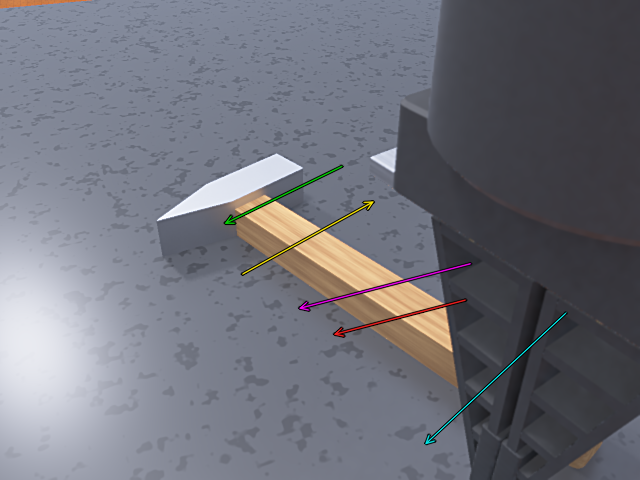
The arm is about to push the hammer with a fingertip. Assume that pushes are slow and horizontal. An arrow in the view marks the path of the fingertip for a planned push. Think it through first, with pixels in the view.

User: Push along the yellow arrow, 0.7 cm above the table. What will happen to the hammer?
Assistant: Center of mass: [258, 211]
Path: [242, 274] to [372, 202]
Looking along the push, its line passes 3.0 cm right of the center of mass.
Pushing on the right turns it counterclockwise.
Answer: It slides, and turns counterclockwise by about 65° (seen from above).
